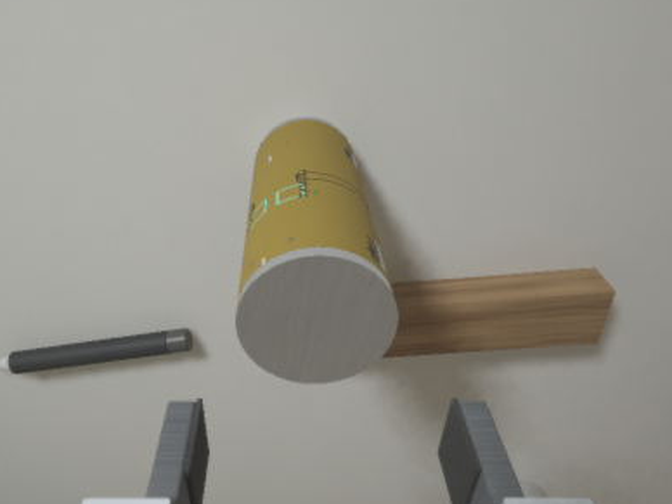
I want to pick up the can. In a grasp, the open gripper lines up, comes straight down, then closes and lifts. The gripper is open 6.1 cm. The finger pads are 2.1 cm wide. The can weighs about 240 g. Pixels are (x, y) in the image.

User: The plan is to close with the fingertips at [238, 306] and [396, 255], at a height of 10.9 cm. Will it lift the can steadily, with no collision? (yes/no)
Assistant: yes
